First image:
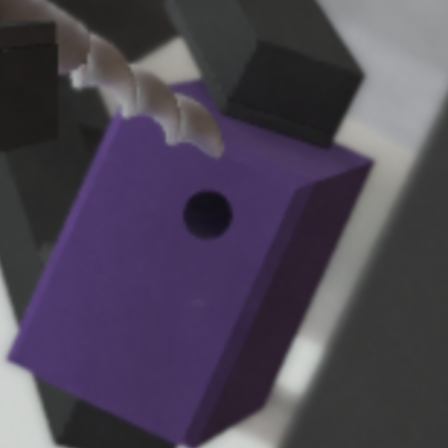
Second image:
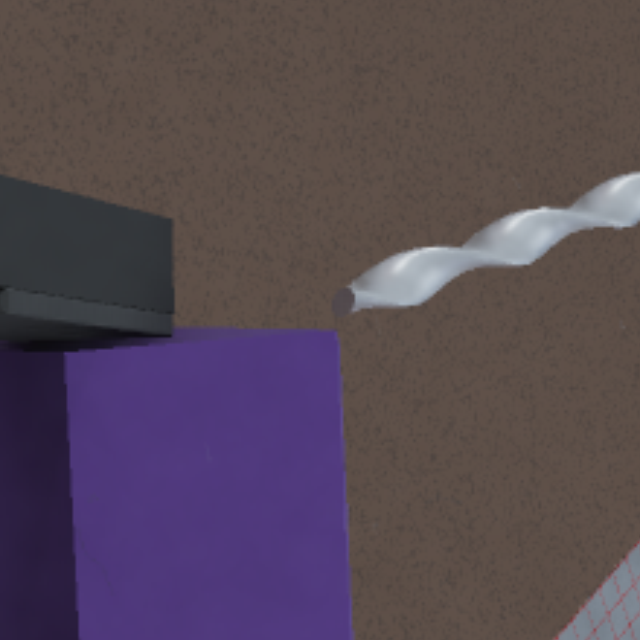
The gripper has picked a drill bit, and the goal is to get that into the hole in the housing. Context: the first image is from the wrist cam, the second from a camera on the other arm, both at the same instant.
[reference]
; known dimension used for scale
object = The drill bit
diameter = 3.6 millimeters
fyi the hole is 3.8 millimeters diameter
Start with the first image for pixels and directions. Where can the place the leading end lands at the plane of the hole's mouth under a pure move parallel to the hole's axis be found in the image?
(236, 131)
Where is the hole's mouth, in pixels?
(207, 215)
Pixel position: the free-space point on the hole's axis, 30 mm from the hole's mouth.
(60, 266)
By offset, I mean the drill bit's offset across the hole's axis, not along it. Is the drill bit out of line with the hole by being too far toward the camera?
Yes
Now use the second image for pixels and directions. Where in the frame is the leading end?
(343, 302)
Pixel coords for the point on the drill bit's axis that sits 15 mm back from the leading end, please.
(532, 234)
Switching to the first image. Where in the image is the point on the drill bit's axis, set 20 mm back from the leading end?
(108, 75)
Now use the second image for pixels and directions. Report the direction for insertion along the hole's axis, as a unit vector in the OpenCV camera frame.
[-0.61, 0.06, -0.79]
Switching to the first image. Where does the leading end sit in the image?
(206, 138)
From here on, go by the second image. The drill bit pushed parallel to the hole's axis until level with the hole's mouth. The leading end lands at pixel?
(250, 309)
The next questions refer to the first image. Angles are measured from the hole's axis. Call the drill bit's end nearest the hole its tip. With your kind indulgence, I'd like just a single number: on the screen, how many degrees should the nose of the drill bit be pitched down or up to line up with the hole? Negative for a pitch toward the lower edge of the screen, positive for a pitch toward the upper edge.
+16°
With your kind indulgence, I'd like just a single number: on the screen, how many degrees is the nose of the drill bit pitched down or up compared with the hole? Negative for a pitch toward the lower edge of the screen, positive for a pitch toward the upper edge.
-16°
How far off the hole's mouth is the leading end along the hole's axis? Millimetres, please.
7 mm
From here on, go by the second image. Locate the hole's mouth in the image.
(249, 415)
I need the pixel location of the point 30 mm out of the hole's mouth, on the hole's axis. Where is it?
(603, 376)
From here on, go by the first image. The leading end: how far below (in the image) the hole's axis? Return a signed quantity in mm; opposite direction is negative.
-5
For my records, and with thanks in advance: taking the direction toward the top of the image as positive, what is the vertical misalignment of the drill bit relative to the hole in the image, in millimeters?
+5 mm
